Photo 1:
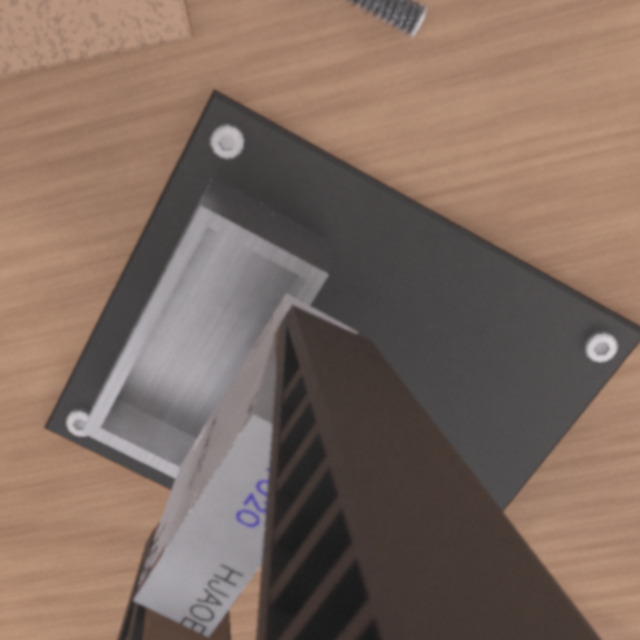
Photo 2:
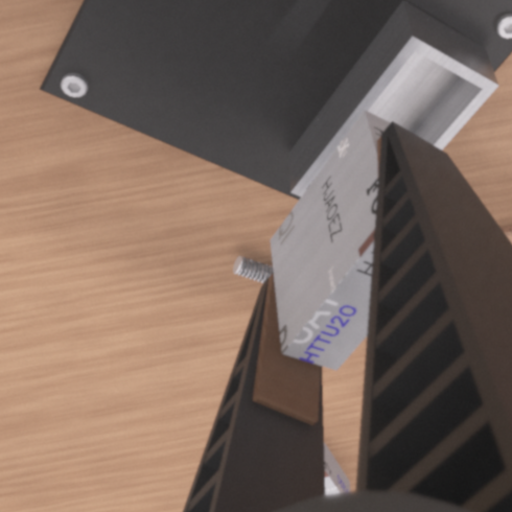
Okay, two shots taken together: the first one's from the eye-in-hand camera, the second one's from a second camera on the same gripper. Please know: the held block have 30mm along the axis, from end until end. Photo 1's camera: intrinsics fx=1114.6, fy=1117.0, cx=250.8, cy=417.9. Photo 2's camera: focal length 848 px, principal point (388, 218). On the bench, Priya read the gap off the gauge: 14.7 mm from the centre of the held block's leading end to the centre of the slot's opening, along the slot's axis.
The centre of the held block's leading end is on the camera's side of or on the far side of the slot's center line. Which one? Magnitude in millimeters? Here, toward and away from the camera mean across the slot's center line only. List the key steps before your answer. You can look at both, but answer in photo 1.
Photo 1: leading end at (264, 402), slot at (198, 357)
Photo 2: leading end at (339, 188), slot at (391, 141)
Let g be the gap along the axis, d the offset away from photo 1's camera, and s the offset to the right in photo 1
s ≈ 11.2 mm
In photo 1 it looks 3.4 mm out along the axis: 0.47 g + 0.88 d - 0.06 s = 3.4
In photo 2 it looks 7.2 mm out along the axis: 0.62 g - 0.69 d - 0.37 s = 7.2
Solving: g = 14.7 mm, d = -3.2 mm
Answer: 3.2 mm to the camera's side

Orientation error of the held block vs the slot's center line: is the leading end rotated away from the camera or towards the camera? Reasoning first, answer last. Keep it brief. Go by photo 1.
If it were straight, the held block would be seen about 29° from end-on
It's seen about 33° from end-on
Its back end leans 33 - 29 = 4° away from the camera, so its leading end points towards the camera
Answer: towards

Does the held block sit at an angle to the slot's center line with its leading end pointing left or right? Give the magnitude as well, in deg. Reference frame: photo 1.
2 deg right
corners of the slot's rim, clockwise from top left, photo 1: (207, 226), (307, 279), (191, 472), (100, 427)
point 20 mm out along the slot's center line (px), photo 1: (179, 420)
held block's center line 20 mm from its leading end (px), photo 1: (242, 484)
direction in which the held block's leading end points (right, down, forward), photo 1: [0.15, -0.54, 0.82]
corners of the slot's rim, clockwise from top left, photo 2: (415, 51), (482, 88), (370, 217), (305, 189)
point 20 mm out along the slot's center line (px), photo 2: (402, 205)
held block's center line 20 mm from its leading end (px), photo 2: (354, 257)
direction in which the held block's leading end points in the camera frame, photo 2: [-0.17, -0.63, 0.76]
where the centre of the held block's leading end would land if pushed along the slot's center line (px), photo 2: (334, 141)
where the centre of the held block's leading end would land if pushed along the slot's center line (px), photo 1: (272, 356)
